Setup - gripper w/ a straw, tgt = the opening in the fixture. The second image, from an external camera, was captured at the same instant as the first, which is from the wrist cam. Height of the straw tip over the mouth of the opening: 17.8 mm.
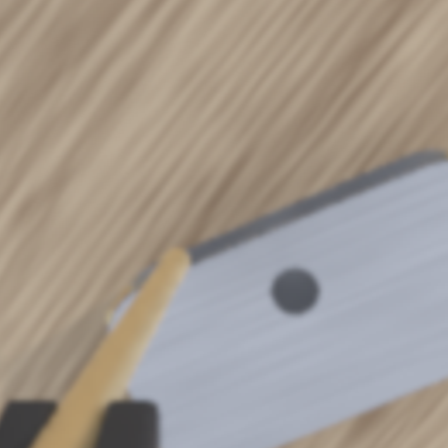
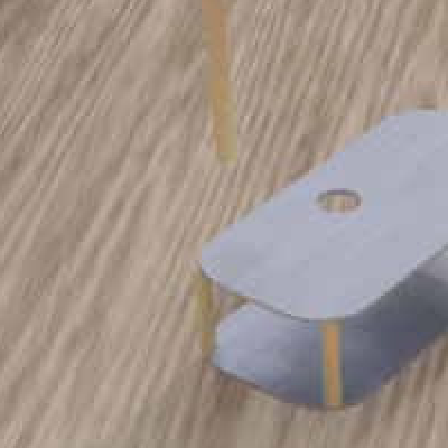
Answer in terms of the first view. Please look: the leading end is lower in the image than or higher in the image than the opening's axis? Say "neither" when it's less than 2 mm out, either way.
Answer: Higher

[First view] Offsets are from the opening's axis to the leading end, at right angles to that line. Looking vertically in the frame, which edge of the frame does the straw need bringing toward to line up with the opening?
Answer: The bottom edge

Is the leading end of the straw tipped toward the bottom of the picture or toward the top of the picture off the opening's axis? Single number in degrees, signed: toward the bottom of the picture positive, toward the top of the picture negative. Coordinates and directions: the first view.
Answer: +3

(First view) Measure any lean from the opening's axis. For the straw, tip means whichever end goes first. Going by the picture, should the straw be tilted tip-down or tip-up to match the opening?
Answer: tip-up
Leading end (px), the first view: [176, 261]
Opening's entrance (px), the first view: [295, 291]
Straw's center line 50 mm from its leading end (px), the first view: [151, 302]
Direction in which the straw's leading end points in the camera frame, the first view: [0.00, -0.28, 0.96]
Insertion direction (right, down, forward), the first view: [0.01, -0.32, 0.95]
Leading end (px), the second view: [227, 158]
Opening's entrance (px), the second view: [338, 201]
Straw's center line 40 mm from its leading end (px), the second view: [216, 31]
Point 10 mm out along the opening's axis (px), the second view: [337, 171]
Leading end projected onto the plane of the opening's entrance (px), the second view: [230, 210]
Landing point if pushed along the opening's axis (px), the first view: [183, 247]
